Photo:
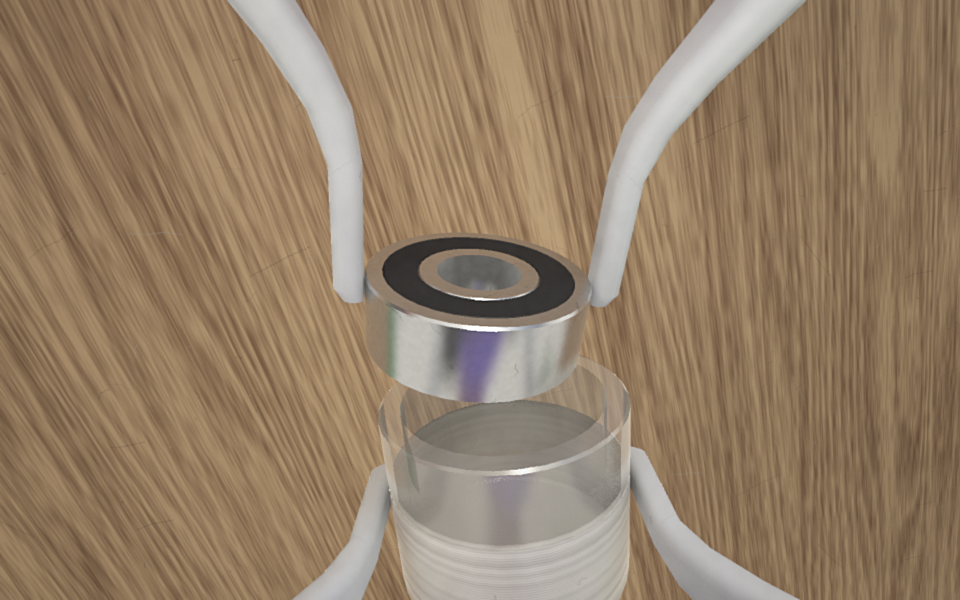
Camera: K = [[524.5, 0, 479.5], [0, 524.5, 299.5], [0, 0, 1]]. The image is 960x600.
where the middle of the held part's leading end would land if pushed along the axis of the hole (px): [479, 397]
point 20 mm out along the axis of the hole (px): [492, 272]
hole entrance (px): [502, 394]
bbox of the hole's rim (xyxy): [400, 352, 606, 456]
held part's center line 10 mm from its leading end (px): [478, 275]
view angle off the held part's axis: 59°
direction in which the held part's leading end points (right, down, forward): [-0.08, 0.89, 0.46]
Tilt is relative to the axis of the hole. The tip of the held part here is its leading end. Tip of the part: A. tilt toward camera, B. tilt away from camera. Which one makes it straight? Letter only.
A
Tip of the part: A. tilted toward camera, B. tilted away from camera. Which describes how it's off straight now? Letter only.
B
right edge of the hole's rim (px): [603, 386]
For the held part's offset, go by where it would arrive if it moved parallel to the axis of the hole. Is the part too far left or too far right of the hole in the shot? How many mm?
Left, 3.6 mm
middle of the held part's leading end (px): [473, 335]
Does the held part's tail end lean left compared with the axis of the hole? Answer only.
no
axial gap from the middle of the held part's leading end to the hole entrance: 10.4 mm
